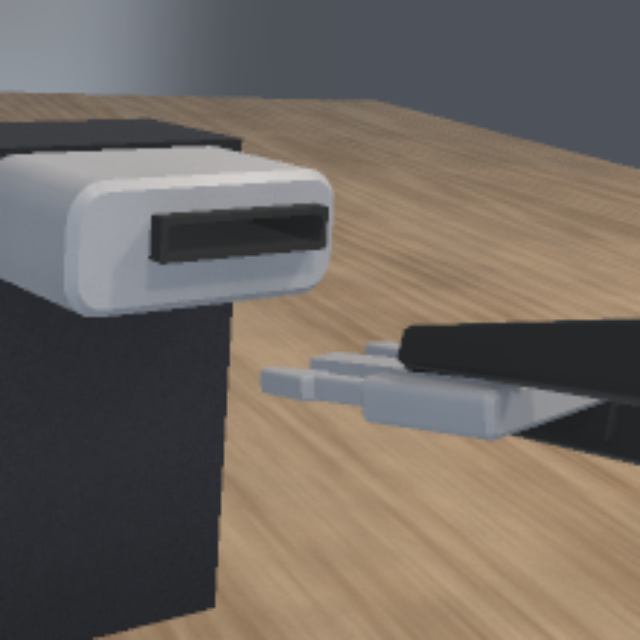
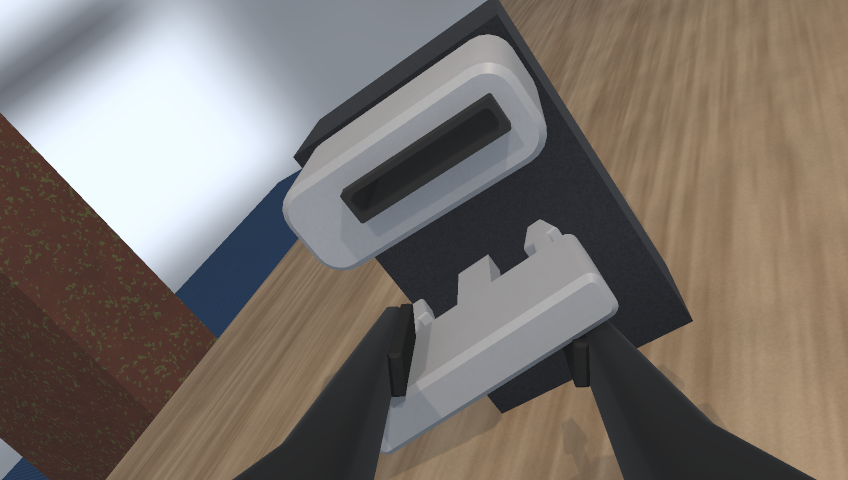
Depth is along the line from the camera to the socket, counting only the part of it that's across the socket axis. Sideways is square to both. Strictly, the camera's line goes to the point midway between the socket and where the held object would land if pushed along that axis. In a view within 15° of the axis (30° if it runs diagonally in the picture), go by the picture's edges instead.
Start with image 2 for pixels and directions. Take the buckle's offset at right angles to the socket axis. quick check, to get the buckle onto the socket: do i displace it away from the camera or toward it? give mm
toward the camera, 13.9 mm
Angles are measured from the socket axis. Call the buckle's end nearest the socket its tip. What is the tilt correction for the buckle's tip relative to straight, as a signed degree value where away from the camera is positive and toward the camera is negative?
-12.6°
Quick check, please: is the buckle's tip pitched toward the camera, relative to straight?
No
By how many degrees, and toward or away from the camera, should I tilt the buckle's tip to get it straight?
12.6 degrees, toward the camera.
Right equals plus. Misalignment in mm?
13.9 mm
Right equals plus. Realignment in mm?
-13.9 mm
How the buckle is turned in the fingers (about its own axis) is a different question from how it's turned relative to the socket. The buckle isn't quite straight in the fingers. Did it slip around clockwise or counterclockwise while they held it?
It slipped around counterclockwise, 31.0 degrees.
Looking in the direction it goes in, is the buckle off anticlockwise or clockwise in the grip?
anticlockwise
